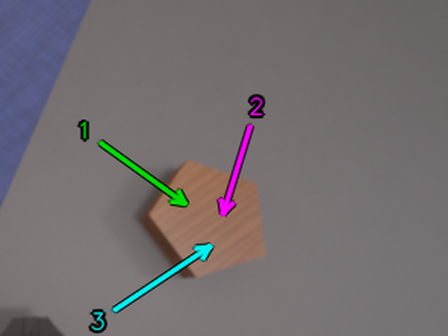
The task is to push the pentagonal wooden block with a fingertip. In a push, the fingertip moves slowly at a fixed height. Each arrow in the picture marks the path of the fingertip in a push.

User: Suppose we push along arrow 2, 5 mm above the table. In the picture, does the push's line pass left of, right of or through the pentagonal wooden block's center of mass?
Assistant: Right of it

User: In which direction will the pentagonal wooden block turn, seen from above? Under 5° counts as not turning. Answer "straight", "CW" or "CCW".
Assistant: CW
